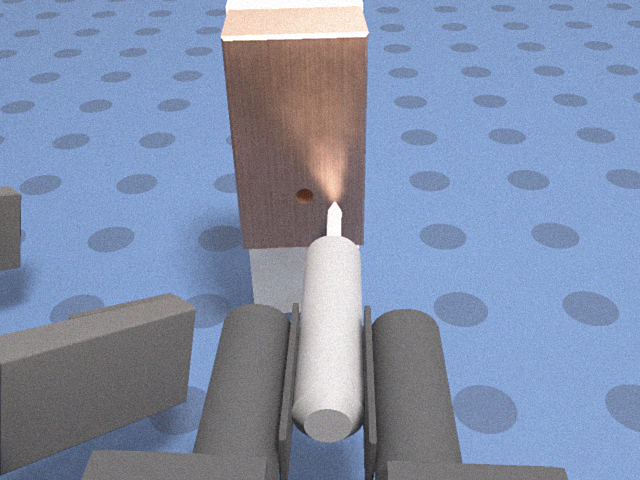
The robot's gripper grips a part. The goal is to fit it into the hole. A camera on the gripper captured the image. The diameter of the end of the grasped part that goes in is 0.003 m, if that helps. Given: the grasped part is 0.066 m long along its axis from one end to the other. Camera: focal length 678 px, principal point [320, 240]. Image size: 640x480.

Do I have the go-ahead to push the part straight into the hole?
No. Swing the part's rear end 4 degrees right and 2 degrees away from the camera, pivoting on its tip. Shift the part 6.8 mm left and 2.1 mm toward the camera. Then push it straight in.
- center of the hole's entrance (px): [304, 196]
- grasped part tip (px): [334, 202]
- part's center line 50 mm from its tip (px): [330, 350]
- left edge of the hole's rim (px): [295, 197]
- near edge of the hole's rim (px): [304, 188]
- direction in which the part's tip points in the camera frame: [0.03, -0.54, 0.84]
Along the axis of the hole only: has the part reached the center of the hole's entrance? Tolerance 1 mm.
yes
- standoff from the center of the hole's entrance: 0.2 mm
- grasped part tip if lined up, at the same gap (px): [304, 196]
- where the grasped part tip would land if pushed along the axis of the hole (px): [334, 202]
